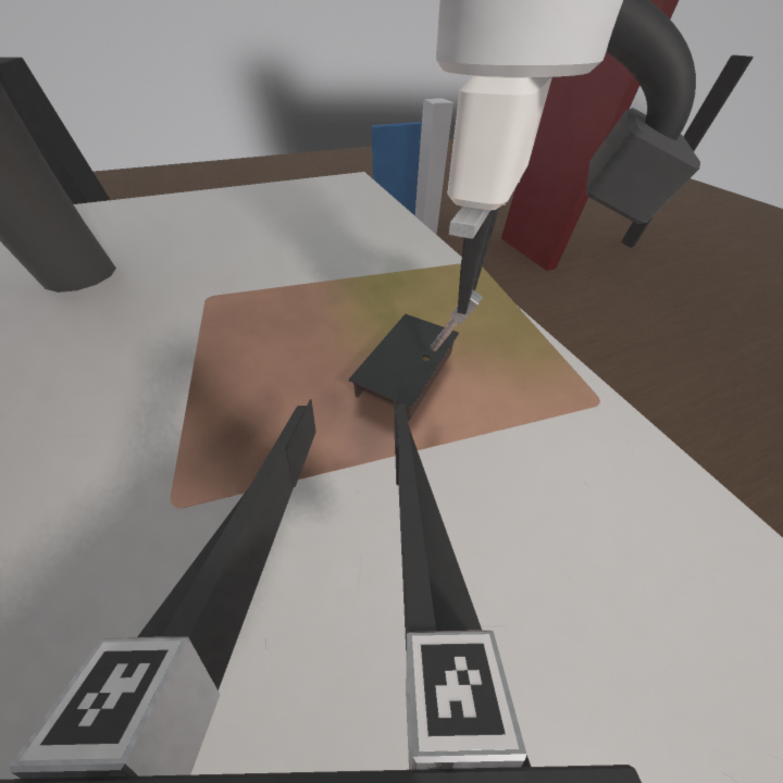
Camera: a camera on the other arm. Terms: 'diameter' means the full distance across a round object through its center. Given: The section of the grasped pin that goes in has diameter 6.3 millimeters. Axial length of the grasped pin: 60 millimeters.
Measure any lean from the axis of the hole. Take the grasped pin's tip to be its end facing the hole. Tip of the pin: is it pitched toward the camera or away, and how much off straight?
Away, 6°
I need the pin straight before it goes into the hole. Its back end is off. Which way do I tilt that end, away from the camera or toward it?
Away from the camera.
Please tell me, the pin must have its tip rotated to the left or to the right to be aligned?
To the right.
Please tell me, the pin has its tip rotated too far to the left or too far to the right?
Too far to the left.
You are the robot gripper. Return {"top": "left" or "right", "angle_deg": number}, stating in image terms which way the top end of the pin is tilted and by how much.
{"top": "right", "angle_deg": 20}
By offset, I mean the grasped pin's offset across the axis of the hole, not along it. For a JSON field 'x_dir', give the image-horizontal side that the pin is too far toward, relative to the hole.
right
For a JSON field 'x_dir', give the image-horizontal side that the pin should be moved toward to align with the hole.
left
